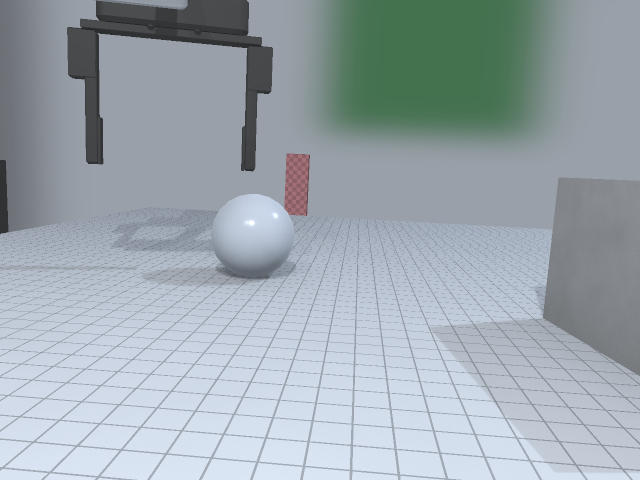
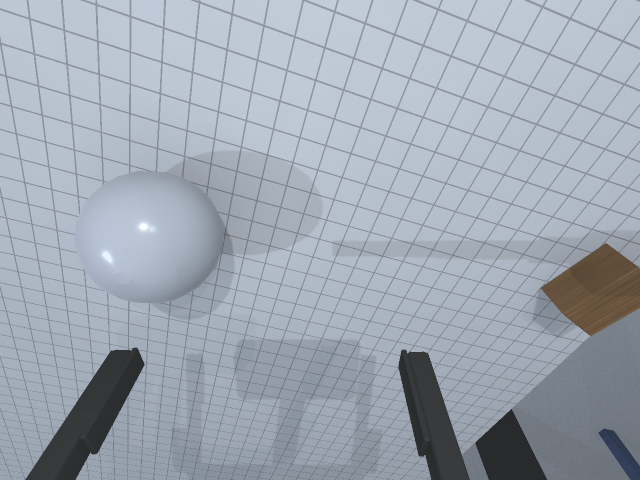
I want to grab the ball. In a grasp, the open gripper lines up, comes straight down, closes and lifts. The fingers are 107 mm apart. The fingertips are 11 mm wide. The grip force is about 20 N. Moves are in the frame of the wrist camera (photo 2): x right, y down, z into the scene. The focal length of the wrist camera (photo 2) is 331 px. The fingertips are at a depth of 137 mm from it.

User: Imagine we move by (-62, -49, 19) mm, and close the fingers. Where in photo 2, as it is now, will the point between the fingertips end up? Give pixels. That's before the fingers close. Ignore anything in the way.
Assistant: (146, 238)

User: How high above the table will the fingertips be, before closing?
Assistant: 40 mm

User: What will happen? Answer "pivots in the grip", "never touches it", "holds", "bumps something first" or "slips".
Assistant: holds
